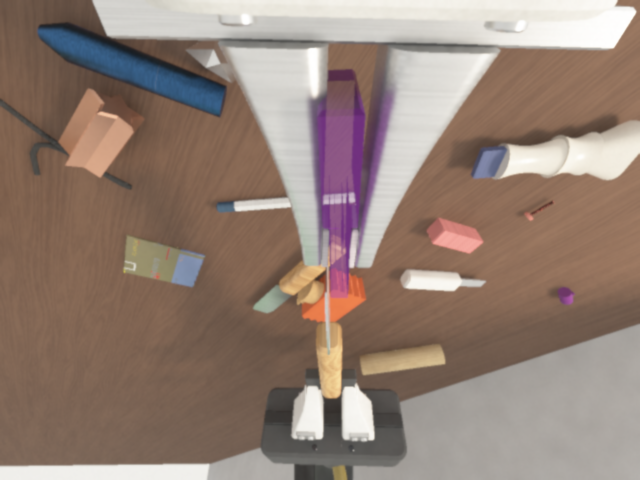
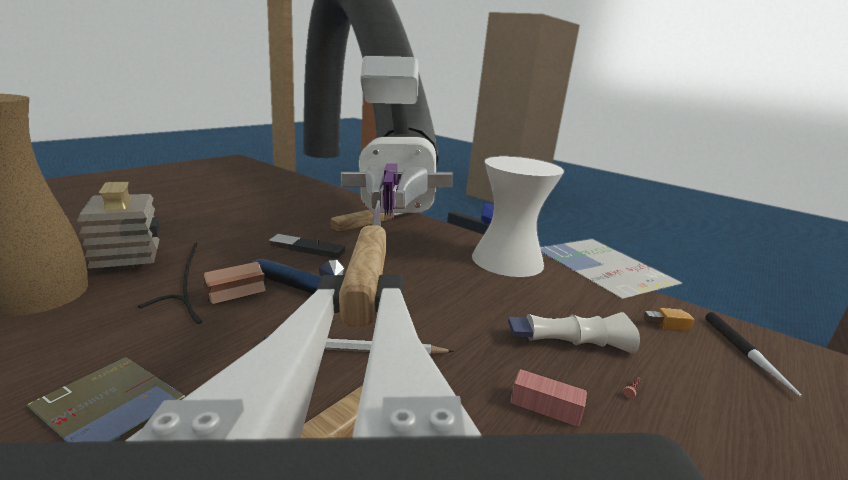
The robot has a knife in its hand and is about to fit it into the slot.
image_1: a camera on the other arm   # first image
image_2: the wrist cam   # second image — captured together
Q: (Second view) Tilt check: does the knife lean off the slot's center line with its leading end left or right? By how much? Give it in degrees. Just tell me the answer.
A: 0°
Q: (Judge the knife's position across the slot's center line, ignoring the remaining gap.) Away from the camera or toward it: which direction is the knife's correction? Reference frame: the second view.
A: Toward the camera.
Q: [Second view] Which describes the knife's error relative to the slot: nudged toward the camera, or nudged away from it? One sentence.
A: It's nudged away from the camera.
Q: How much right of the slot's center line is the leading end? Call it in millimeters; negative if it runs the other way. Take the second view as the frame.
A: -3.5
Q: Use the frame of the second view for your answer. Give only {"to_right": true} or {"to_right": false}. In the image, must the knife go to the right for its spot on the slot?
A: {"to_right": true}
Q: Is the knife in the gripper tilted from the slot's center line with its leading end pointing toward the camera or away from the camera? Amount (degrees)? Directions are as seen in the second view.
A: 0°
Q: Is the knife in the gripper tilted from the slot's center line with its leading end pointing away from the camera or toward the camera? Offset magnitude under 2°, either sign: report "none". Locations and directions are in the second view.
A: none
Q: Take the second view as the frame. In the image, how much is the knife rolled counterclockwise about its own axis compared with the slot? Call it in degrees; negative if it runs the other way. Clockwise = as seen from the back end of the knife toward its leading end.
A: 0
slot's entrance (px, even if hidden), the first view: (338, 267)
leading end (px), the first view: (326, 275)
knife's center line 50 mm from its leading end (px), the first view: (328, 333)
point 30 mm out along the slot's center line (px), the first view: (338, 310)
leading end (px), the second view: (380, 213)
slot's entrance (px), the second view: (388, 201)
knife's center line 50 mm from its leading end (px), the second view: (373, 239)
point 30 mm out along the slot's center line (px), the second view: (385, 213)
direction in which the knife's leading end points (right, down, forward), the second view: [-0.02, -0.34, 0.94]
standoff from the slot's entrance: 11.6 mm
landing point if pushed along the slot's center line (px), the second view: (381, 208)
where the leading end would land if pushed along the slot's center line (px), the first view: (325, 256)
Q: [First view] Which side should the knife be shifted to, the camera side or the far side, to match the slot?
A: The camera side, 5.4 mm.
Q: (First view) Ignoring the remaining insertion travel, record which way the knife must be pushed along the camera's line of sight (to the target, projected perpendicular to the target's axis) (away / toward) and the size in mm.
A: Toward, 5.4 mm
